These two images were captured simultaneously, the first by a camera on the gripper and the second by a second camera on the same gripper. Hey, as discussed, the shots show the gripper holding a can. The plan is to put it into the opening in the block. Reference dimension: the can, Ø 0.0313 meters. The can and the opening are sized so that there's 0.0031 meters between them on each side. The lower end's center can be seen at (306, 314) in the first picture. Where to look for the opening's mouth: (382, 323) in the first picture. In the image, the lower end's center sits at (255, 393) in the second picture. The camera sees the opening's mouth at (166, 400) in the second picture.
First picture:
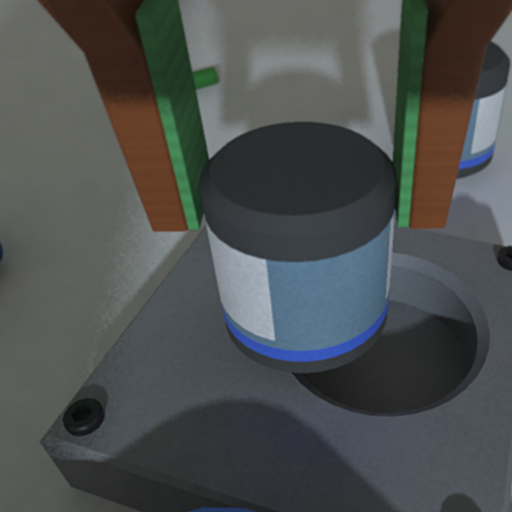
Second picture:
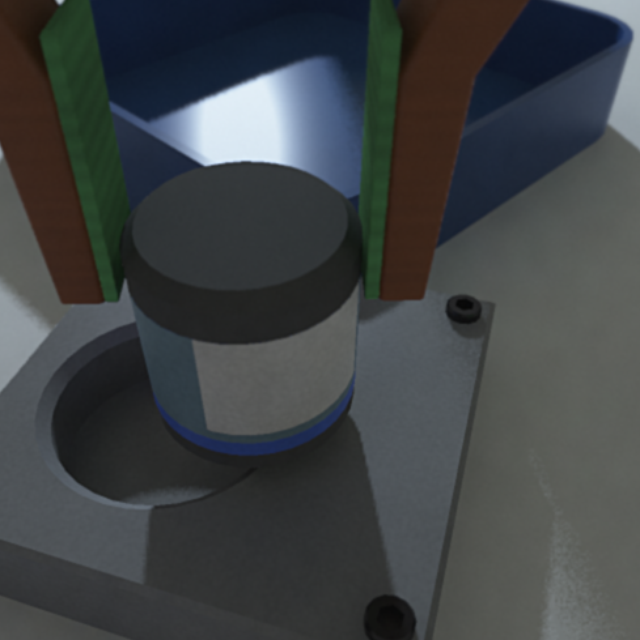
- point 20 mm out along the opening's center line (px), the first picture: (386, 247)
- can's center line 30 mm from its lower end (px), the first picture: (299, 186)
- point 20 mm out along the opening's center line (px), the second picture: (147, 308)
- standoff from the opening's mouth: 2 mm
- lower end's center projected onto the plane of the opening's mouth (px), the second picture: (256, 401)
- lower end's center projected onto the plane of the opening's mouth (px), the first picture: (307, 321)
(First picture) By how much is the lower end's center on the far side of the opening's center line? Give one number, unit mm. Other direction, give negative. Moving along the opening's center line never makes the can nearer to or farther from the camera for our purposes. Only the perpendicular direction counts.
+1
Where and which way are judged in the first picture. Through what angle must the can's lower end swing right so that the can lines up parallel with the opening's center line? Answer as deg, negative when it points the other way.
0
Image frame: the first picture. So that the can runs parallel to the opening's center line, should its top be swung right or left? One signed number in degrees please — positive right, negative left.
0
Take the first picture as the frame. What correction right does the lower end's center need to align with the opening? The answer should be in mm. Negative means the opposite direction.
+15
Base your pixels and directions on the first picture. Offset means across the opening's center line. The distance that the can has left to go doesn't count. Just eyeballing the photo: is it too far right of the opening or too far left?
It's too far left.
